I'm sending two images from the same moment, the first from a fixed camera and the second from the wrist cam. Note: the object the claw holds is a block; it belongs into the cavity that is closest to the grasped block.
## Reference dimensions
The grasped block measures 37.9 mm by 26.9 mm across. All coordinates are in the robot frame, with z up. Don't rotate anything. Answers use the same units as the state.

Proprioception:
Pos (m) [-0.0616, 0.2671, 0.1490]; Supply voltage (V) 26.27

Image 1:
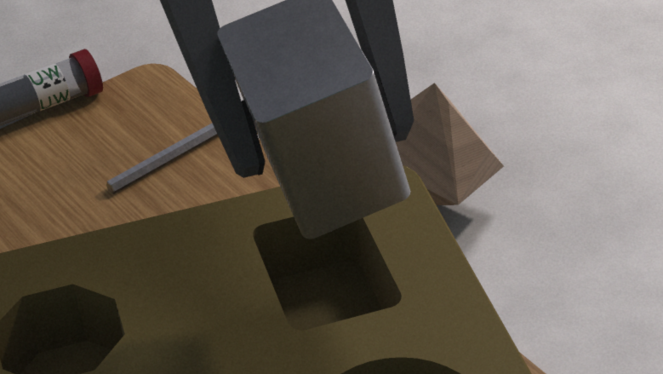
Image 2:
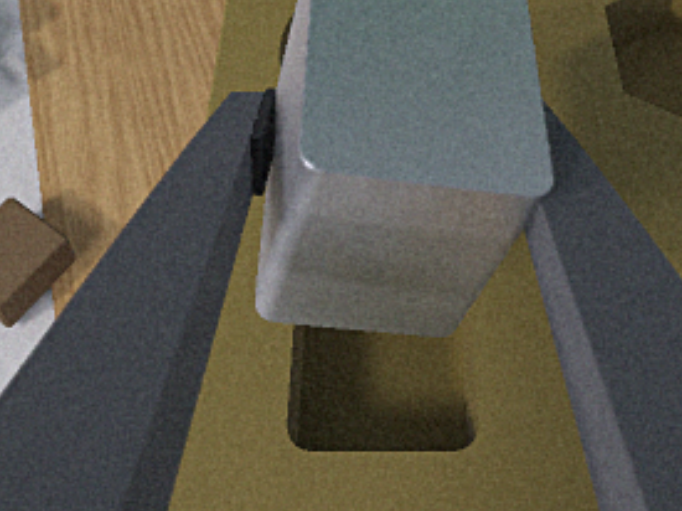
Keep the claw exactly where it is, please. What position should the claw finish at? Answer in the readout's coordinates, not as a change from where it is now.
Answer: [-0.0616, 0.2671, 0.1490]

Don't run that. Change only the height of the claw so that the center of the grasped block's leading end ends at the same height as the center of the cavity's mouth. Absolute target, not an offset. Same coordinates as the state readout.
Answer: [-0.0616, 0.2671, 0.1158]

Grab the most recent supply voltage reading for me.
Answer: 26.27 V
